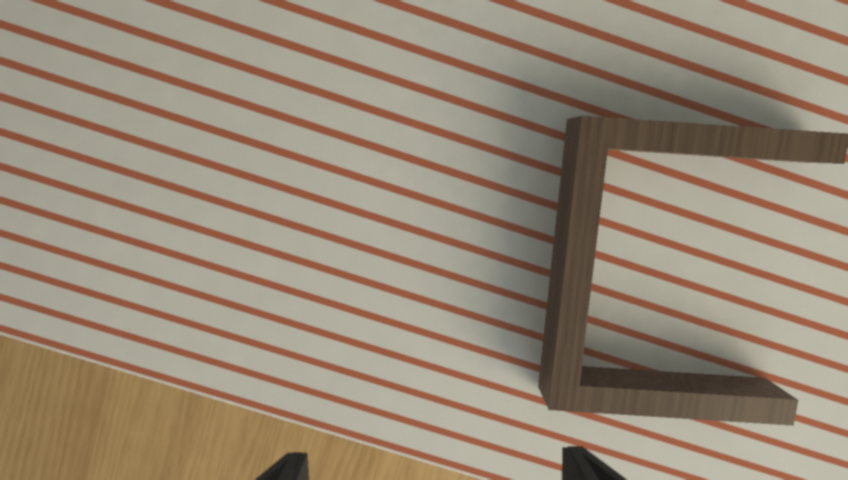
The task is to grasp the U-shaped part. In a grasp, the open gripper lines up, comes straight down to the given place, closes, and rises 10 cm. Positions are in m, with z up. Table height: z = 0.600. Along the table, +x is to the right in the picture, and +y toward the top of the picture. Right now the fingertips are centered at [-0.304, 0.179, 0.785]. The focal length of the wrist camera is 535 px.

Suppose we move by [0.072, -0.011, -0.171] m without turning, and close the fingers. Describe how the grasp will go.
It's held firmly, and lifts cleanly.

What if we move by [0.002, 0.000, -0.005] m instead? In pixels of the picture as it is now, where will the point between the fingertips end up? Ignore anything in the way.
[445, 455]

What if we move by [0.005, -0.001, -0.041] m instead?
[448, 387]

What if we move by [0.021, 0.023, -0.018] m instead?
[524, 334]

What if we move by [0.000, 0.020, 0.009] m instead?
[436, 400]
